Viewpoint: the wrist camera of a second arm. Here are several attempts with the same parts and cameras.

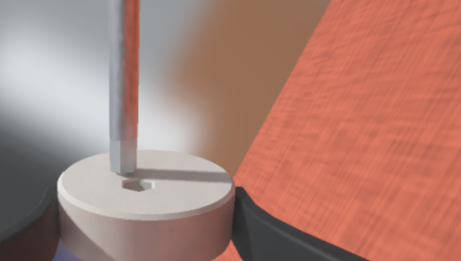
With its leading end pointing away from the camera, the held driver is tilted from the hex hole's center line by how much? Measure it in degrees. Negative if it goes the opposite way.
0

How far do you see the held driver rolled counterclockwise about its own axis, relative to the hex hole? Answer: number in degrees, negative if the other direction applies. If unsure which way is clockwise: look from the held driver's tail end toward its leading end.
-14

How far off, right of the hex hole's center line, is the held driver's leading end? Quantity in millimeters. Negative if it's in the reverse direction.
-4
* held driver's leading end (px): [123, 170]
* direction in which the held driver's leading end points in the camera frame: [0.00, 0.91, 0.41]

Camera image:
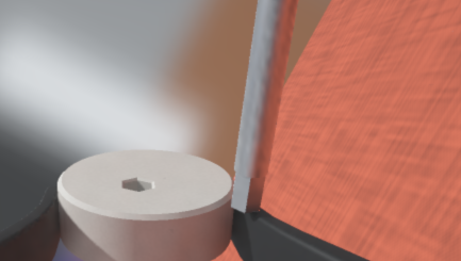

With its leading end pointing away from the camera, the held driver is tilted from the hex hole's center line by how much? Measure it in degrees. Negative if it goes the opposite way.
6

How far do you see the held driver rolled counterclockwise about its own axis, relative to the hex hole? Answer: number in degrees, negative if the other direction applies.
-13

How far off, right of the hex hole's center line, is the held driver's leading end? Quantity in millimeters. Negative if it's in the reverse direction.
28
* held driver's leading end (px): [245, 206]
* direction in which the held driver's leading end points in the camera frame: [-0.03, 0.86, 0.51]

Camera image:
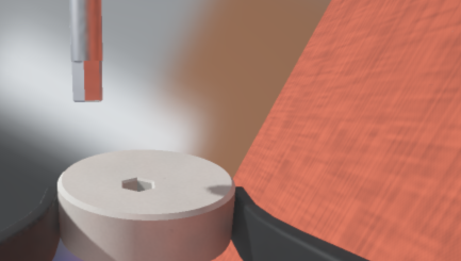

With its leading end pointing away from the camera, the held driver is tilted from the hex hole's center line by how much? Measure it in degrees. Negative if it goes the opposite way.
-13

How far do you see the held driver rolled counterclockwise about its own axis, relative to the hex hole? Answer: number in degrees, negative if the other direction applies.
-9

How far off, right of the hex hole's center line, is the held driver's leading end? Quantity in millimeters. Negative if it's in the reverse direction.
-13
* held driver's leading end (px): [88, 102]
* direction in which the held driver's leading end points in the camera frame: [0.01, 0.98, 0.20]

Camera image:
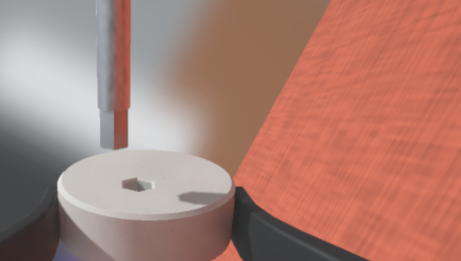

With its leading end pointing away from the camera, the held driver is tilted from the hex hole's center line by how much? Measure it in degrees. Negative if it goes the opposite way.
0

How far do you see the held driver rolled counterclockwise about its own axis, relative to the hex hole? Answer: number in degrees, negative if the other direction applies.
0

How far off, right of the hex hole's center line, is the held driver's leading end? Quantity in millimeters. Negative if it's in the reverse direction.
-6
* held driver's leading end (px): [114, 146]
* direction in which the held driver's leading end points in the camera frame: [0.00, 0.91, 0.41]

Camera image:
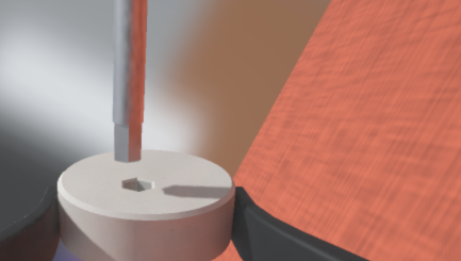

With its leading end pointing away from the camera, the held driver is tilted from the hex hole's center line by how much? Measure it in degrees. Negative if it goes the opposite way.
-3

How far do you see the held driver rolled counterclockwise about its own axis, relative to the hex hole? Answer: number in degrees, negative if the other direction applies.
2

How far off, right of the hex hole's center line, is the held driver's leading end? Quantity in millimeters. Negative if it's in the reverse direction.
-3
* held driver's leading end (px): [127, 159]
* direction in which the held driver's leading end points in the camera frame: [-0.02, 0.93, 0.36]

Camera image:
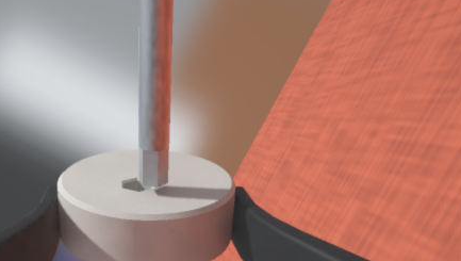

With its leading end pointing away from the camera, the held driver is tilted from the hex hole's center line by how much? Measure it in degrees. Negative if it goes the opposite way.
0

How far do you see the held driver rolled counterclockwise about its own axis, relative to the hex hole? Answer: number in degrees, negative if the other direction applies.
12

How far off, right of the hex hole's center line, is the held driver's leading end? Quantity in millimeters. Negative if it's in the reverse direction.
4
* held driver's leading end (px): [153, 182]
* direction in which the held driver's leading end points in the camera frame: [0.01, 0.91, 0.41]
